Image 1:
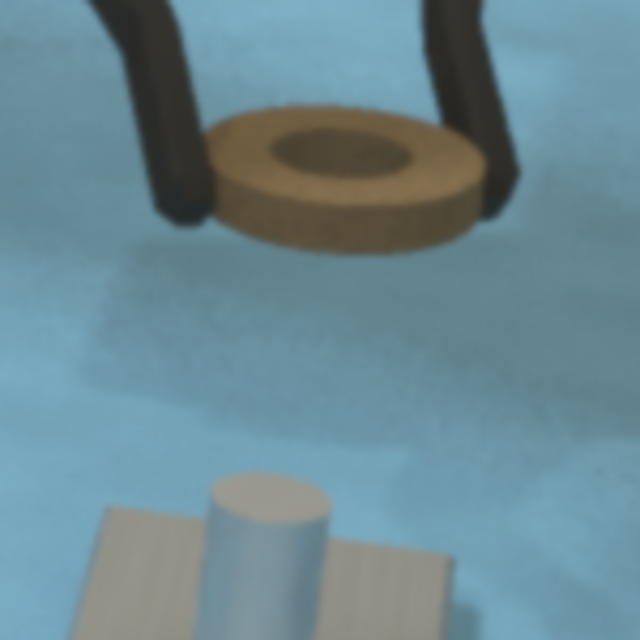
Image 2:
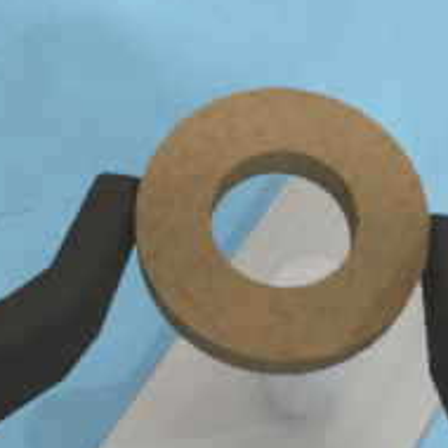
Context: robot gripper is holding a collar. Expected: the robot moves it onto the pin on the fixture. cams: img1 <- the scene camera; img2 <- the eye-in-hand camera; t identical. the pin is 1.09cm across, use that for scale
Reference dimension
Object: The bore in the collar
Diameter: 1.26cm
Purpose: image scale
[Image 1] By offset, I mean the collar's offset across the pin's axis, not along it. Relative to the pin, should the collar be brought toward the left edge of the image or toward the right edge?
It should be brought toward the left edge.

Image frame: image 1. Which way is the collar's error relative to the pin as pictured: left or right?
Right

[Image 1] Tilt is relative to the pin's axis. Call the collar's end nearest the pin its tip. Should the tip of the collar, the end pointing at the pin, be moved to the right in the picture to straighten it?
No

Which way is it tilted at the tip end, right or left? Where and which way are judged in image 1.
right

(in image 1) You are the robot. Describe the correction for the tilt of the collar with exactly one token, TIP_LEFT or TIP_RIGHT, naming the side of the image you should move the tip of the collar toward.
TIP_LEFT

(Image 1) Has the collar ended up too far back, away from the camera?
Yes

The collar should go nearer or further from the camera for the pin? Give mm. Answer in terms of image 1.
Nearer, 5.3 mm.
